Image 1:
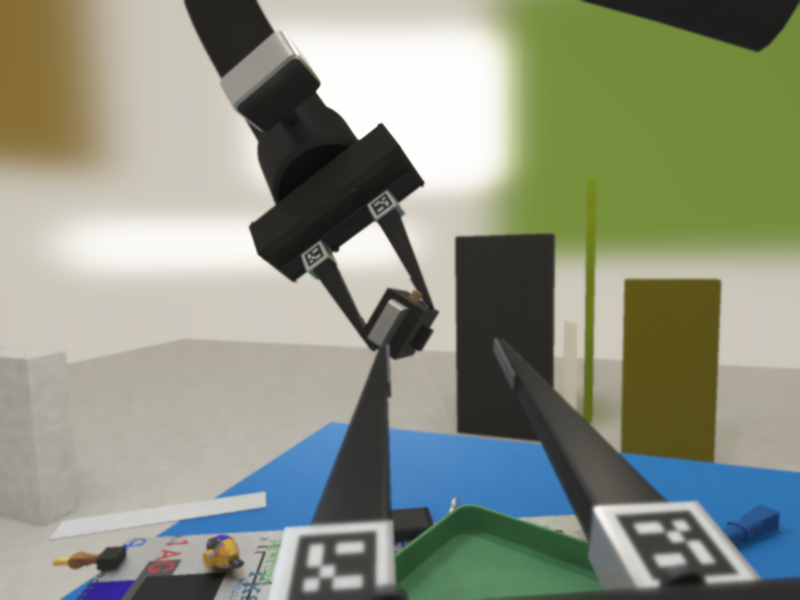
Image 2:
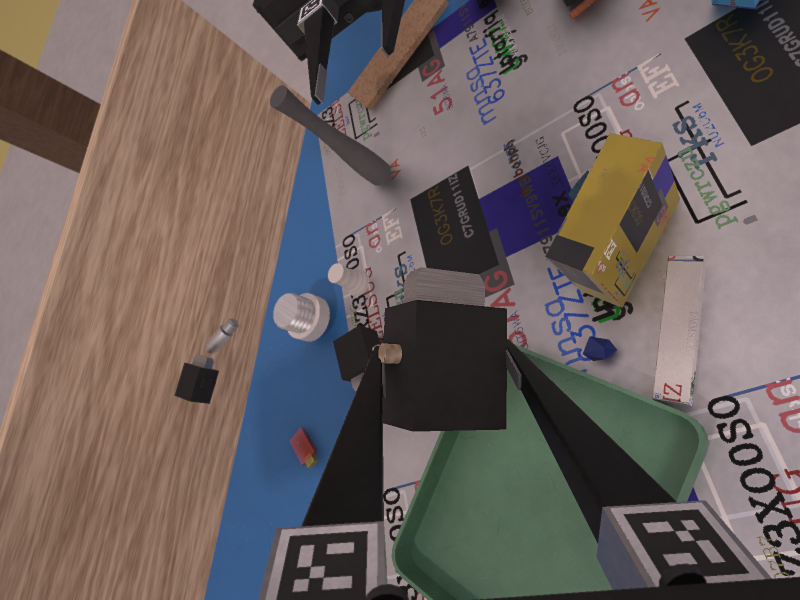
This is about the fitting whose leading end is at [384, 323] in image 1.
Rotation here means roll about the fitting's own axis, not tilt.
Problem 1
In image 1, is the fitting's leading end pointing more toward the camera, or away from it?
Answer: Toward
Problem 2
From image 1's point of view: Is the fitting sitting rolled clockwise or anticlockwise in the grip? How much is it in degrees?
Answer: Anticlockwise, 23.0°
